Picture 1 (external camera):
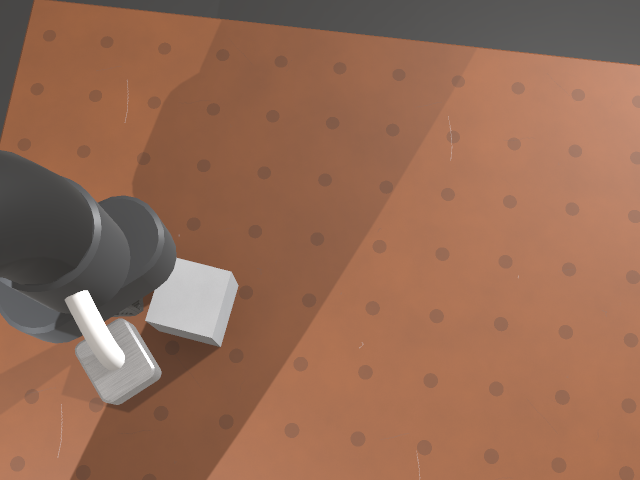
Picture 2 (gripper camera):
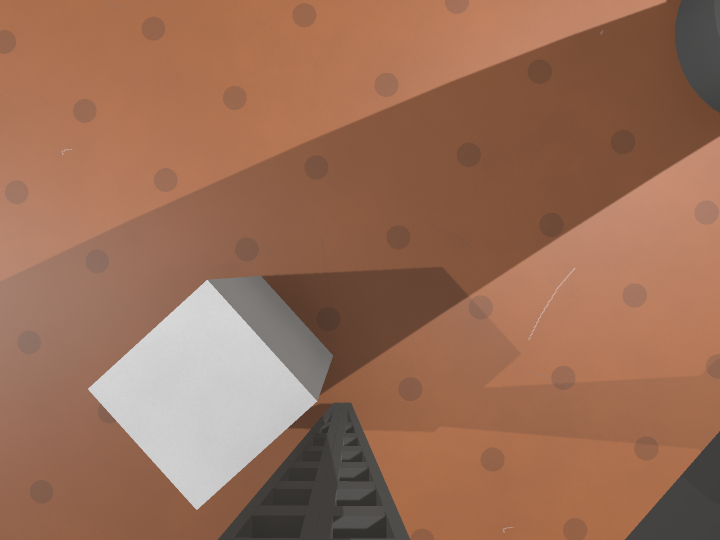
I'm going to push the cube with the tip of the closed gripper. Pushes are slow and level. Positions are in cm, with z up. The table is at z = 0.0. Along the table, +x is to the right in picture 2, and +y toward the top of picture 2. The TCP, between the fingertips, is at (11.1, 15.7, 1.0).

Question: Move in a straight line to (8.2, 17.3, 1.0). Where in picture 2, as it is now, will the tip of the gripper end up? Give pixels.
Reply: (280, 379)

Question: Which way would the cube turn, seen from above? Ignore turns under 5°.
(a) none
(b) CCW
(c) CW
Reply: a
